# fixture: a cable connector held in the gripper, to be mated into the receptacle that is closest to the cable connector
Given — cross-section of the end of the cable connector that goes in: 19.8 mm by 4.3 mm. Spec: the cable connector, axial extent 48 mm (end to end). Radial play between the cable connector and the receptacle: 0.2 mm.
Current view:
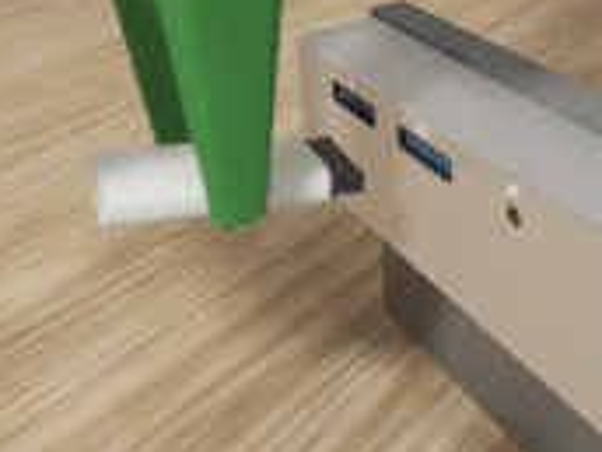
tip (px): [345, 163]
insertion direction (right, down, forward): [0.87, -0.19, 0.45]
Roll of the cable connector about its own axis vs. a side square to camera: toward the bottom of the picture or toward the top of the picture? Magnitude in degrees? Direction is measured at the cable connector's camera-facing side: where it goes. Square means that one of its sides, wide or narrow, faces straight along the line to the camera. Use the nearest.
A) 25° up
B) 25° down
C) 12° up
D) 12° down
B
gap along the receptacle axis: 15.3 mm
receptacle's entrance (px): [423, 152]
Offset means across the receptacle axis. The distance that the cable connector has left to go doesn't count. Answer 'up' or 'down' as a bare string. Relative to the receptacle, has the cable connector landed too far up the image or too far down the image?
up
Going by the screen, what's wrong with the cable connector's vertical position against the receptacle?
It's high
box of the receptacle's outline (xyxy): [397, 124, 451, 183]
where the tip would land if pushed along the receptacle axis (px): [411, 144]
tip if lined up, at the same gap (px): [357, 173]
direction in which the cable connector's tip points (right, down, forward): [0.91, -0.04, 0.40]
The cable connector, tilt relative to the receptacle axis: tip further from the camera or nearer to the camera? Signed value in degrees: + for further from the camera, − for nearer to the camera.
-1
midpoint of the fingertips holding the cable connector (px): [210, 188]
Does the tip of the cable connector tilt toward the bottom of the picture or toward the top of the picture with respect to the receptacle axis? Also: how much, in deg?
down, 10°
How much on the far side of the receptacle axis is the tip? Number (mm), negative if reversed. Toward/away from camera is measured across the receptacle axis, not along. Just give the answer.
4.0
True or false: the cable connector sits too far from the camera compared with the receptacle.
True
